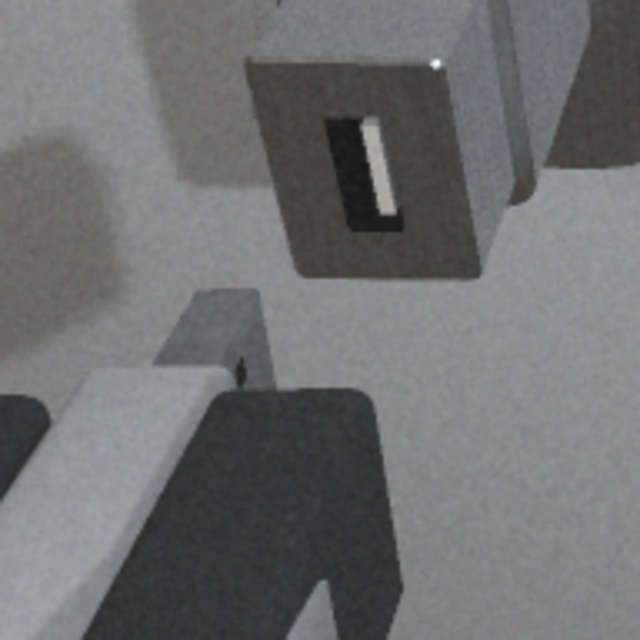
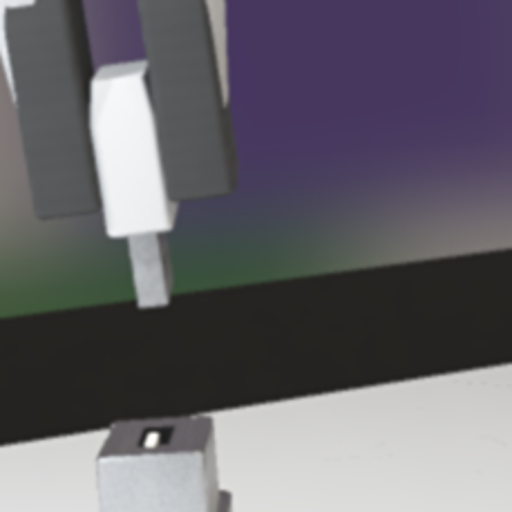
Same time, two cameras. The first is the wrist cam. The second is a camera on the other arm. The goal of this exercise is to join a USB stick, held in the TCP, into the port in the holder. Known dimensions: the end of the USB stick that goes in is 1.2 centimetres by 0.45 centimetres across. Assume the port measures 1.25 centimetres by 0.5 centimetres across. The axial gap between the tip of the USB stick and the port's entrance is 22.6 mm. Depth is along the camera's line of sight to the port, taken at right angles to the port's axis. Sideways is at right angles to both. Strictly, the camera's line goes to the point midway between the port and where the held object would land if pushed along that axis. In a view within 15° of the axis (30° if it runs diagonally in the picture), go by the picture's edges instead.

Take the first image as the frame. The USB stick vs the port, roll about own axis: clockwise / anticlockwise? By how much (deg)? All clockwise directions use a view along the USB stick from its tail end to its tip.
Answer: 0.1° clockwise
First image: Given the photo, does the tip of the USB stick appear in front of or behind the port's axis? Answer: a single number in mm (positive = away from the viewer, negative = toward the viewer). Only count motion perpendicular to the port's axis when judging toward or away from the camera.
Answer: 0
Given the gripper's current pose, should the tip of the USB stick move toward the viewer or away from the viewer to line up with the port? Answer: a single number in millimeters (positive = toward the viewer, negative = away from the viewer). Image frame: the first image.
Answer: 0
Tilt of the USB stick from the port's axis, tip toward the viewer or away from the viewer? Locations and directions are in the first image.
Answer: Away
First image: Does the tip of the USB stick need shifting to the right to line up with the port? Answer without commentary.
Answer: Yes
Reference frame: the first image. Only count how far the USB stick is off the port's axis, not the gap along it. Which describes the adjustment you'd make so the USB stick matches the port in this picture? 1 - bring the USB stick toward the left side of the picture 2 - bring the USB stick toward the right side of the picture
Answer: 2
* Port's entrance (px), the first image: (365, 176)
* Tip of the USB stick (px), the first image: (241, 355)
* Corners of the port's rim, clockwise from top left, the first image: (322, 116), (382, 117), (406, 232), (349, 231)
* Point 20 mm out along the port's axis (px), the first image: (284, 344)
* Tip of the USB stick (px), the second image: (156, 294)
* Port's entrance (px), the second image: (156, 436)
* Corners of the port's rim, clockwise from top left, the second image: (144, 427), (175, 425), (168, 444), (136, 447)
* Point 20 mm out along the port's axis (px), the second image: (145, 310)
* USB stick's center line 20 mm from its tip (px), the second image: (136, 170)
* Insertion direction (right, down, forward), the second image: [0.08, 0.99, 0.08]
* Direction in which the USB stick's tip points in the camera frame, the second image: [0.14, 0.97, 0.21]
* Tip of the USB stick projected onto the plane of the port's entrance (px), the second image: (168, 437)
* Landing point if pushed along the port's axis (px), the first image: (338, 162)
